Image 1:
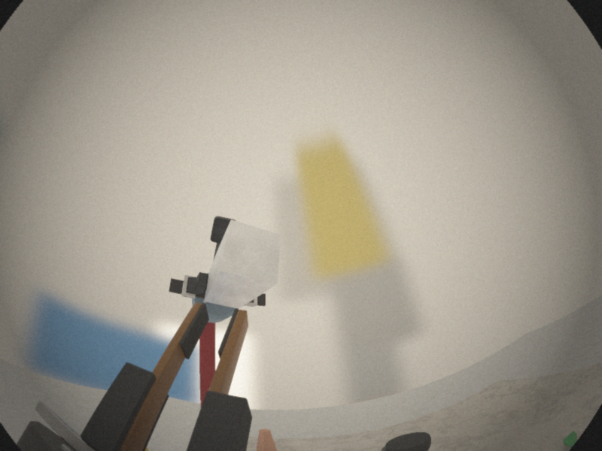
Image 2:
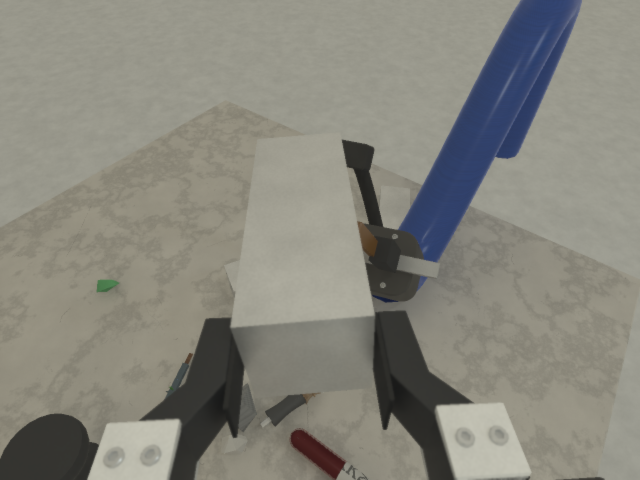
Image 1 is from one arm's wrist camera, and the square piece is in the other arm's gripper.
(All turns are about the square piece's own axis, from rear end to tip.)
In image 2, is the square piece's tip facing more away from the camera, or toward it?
away

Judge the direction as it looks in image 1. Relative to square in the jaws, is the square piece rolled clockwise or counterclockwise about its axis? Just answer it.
clockwise

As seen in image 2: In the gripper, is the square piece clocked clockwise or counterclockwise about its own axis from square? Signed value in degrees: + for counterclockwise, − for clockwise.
+4.0
